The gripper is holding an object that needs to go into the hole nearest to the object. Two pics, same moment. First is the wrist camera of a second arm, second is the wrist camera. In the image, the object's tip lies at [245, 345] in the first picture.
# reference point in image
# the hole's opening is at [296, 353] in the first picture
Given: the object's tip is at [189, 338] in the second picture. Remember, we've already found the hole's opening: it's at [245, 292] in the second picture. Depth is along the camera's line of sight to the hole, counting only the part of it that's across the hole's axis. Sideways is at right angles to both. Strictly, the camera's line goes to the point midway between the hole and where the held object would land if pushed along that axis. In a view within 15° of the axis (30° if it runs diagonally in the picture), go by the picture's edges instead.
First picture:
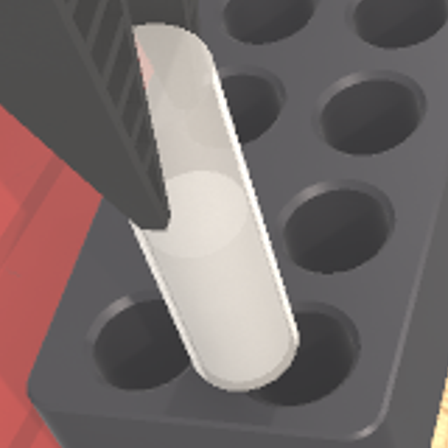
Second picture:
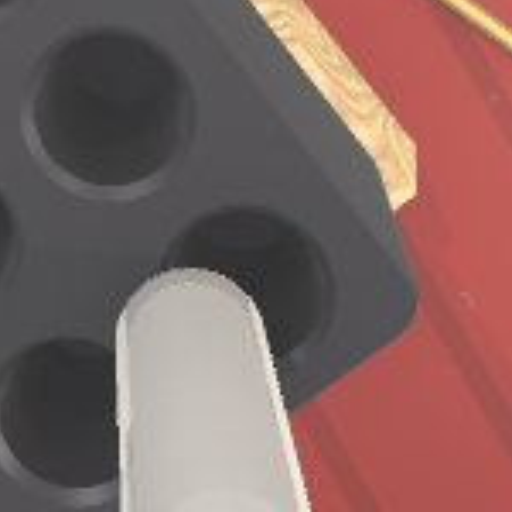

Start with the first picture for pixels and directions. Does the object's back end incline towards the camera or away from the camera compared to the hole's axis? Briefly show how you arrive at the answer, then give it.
Tip at [245, 345]
50 mm back along its center line: [190, 200]
If it were straight, that would be at [176, 184]
The difference has a component of 19.5 px towards the camera
At about 4.06 px/mm, that's 19.5 / 4.06 = 4.8 mm
Its back end leans asin(4.8 / 50) = 6° that way, so its tip points away from the camera
Answer: Towards
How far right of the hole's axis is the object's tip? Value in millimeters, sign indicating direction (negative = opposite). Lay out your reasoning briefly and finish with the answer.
Tip at [245, 345], hole at [296, 353]
Gap along the axis ≈ 1.1 mm
Pushed straight in, it lands at [246, 349]
Its miss has a component of 44.4 px left
Scale that way ≈ 4.88 px/mm
Offset = 44.4 / 4.88 = 9.1 mm
Answer: -9.1
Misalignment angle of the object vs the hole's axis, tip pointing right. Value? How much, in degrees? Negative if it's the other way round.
-1
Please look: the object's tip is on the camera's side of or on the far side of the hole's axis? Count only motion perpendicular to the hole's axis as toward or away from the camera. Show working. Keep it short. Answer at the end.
The first picture: tip at [245, 345], hole at [296, 353]
The second picture: tip at [189, 338], hole at [245, 292]
Let g be the gap along the axis, d the offset away from the first picture's camera, and s the offset to the right in the first picture
s ≈ -9.1 mm
In the first picture it looks 5.1 mm out along the axis: 0.61 g + 0.79 d + 0.02 s = 5.1
In the second picture it looks 6.0 mm out along the axis: 0.47 g - 0.34 d - 0.82 s = 6.0
Solving: g = 1.1 mm, d = 5.8 mm
Answer: Far side
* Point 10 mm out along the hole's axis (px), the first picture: [285, 324]
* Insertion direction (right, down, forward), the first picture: [0.17, 0.55, 0.82]
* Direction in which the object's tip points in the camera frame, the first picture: [0.11, 0.48, 0.87]
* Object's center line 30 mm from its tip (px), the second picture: [209, 474]
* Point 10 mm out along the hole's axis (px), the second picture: [248, 329]
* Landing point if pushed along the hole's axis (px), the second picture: [189, 334]
